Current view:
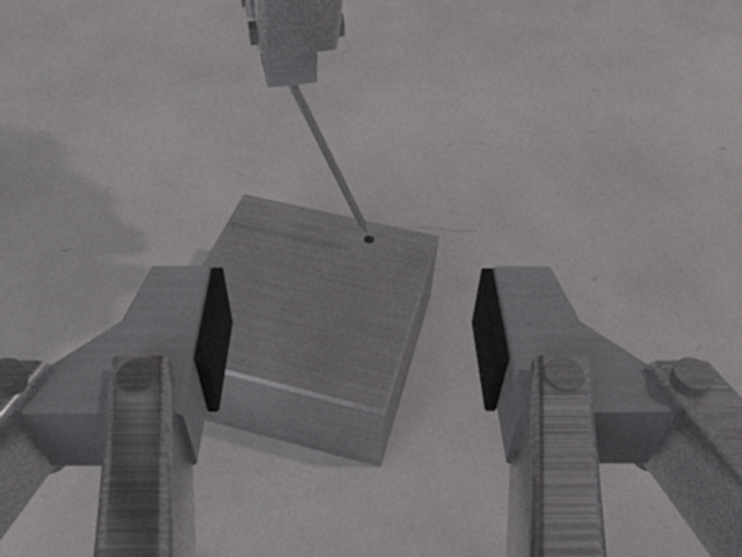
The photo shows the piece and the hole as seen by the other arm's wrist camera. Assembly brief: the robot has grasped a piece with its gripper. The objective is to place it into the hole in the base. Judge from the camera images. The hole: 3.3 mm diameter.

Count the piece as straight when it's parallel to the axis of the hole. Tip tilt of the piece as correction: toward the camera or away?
As correction, the tip should be tilted 13° away from the camera.
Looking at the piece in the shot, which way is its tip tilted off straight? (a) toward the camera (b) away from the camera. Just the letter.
a
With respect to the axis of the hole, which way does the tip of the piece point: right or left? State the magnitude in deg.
Right, 25°
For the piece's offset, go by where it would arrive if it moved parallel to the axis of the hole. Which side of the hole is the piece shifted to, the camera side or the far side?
The camera side, 4.5 mm.
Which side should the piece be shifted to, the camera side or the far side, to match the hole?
The far side, 4.5 mm.
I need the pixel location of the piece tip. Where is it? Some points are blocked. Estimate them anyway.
(366, 232)
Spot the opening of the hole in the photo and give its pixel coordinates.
(369, 239)
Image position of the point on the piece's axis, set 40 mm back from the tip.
(304, 107)
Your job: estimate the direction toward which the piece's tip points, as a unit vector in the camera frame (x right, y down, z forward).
[0.39, 0.75, 0.54]
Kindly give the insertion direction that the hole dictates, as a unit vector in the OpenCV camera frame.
[-0.03, 0.65, 0.76]
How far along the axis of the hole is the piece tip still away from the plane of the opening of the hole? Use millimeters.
7.2 mm
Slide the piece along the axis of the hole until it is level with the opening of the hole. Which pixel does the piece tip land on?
(366, 250)
